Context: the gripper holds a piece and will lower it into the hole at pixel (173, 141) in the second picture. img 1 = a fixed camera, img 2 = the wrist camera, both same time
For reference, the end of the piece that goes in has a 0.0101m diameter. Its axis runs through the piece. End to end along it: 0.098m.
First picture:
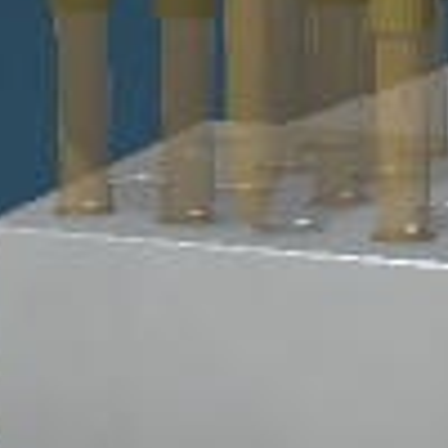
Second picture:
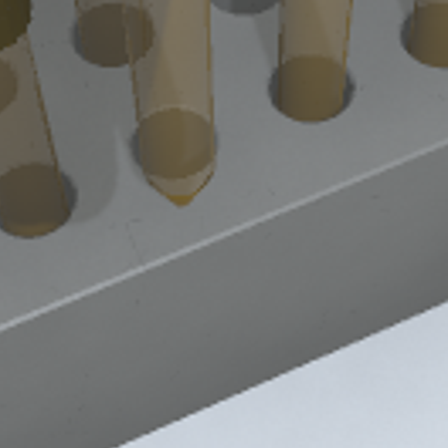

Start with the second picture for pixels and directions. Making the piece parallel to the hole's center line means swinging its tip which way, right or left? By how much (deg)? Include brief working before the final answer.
Tip at [181, 199]
30 mm back along its center line: [171, 70]
If it were straight, that would be at [170, 70]
The difference has a component of 1.2 px right
At about 8.08 px/mm, that's 1.2 / 8.08 = 0.1 mm
Its tail end leans asin(0.1 / 30) = 0° that way
So: 0°
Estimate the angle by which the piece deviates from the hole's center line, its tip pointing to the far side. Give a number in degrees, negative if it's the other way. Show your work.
If it were straight, the piece would be seen about 32° from end-on
It's seen about 32° from end-on
Its tail end leans 32 - 32 = 0°
So: 0
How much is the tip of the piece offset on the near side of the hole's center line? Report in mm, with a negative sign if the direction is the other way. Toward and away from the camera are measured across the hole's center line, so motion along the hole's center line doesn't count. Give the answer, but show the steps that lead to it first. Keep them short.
The second picture: tip at [181, 199], hole at [173, 141]
The first picture: tip at [253, 226], hole at [295, 226]
Let g be the gap along the axis, d the offset away from the second picture's camera, and s the offset to the right in the second picture
s ≈ 0.4 mm
In the second picture it looks -8.5 mm out along the axis: 0.57 g + 0.82 d = -8.5
In the first picture it looks 0.2 mm out along the axis: 0.97 g + 0.17 d - 0.17 s = 0.2
Solving: g = 2.4 mm, d = -12.0 mm
So: 12.0
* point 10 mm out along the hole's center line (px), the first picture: [295, 176]
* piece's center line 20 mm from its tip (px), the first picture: [252, 125]
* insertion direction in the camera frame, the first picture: [0.01, 1.00, 0.09]
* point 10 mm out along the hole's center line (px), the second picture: [169, 101]
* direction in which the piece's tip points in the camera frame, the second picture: [0.02, 0.43, 0.90]
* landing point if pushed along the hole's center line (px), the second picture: [182, 208]
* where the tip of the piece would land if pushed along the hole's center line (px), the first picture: [254, 239]
